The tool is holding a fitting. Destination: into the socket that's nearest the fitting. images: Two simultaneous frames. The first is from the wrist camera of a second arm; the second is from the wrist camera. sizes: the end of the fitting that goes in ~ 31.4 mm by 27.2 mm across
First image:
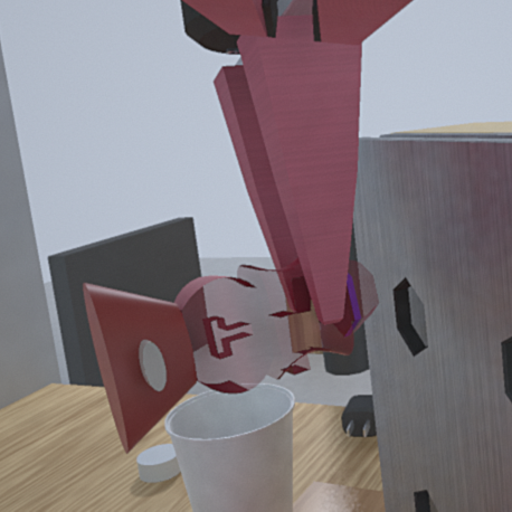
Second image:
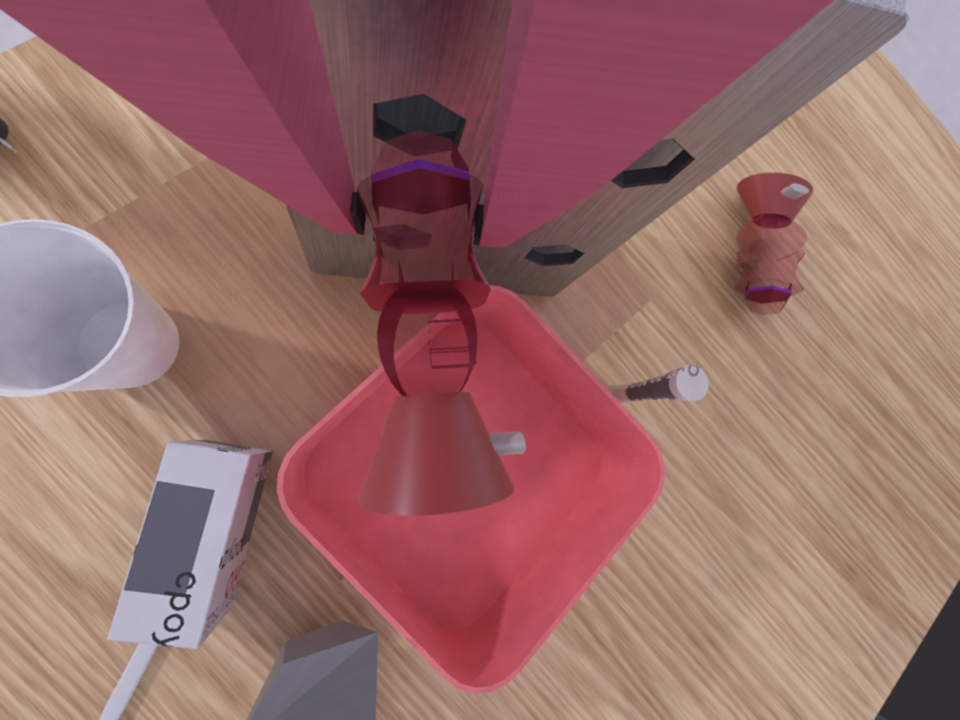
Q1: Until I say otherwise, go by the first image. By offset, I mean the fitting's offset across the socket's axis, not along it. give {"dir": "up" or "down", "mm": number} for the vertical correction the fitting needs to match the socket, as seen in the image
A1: {"dir": "down", "mm": 15.0}

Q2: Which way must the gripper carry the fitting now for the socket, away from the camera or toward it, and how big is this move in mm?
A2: Away from the camera, 4.7 mm.

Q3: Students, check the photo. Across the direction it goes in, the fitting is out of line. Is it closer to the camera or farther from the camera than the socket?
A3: Closer

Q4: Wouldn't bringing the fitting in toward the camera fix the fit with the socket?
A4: No

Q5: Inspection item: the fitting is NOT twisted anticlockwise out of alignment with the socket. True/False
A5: False

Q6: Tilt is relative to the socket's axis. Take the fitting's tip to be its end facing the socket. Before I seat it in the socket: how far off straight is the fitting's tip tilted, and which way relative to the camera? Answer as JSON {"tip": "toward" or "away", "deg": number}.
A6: {"tip": "away", "deg": 5}

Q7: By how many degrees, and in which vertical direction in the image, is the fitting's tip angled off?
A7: 5° up
